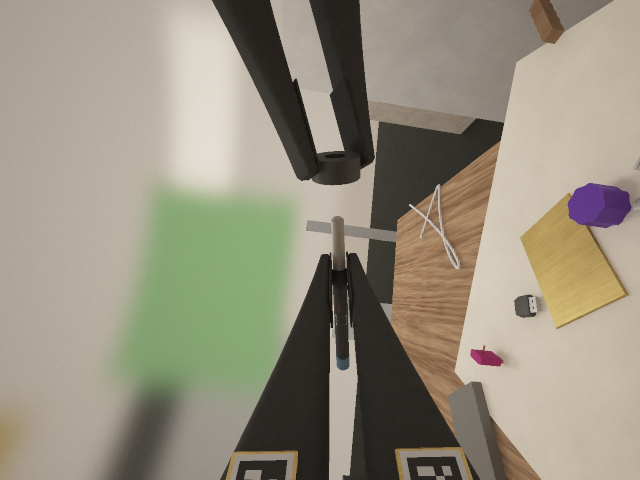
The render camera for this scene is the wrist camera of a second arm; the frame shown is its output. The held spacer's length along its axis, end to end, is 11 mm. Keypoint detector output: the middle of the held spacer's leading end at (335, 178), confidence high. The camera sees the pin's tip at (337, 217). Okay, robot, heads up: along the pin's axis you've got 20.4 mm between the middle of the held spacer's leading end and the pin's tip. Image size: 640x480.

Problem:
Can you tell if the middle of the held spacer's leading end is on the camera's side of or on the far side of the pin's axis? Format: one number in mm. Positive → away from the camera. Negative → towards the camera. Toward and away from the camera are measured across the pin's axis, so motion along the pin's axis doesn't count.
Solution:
0

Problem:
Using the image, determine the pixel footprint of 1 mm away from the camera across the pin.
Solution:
0.8

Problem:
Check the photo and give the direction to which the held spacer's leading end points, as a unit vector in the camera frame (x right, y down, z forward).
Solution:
[0.05, 0.90, 0.43]

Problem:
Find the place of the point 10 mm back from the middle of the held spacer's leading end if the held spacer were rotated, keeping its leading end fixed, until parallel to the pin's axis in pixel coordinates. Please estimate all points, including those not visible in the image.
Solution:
(335, 157)

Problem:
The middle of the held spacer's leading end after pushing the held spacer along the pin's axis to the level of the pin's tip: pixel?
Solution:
(337, 217)
